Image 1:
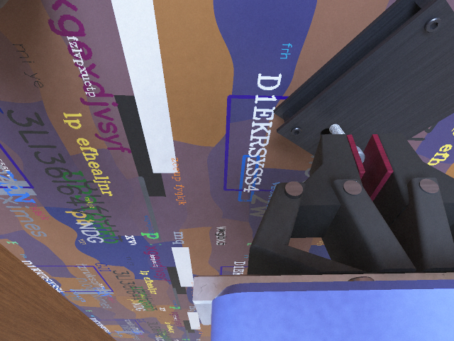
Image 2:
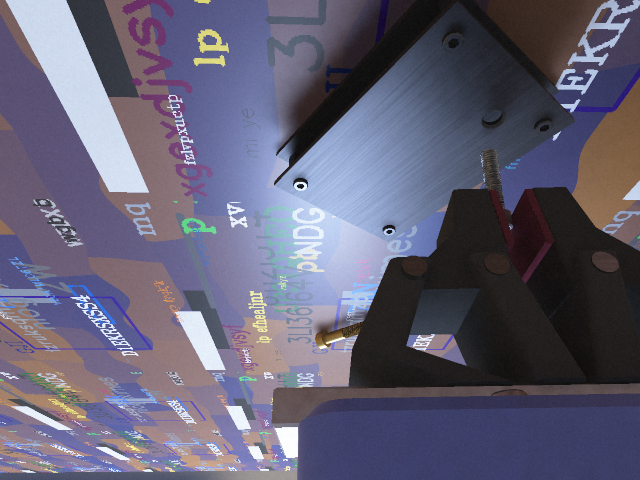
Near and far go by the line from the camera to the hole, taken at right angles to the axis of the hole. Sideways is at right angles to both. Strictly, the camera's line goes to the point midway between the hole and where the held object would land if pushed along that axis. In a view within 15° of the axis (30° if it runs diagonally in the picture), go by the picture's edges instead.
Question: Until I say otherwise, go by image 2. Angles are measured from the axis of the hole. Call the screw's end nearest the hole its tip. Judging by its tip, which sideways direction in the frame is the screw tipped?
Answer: Right
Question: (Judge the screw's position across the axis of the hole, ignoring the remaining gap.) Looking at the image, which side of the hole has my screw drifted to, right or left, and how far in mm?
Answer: Left, 3.7 mm
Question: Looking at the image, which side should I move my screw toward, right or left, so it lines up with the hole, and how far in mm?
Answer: Right, 3.7 mm
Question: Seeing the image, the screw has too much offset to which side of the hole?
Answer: The left
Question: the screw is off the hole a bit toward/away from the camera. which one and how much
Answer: away, 5.8 mm
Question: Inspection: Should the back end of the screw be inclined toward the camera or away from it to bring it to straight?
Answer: The back end should be inclined 10° toward the camera.
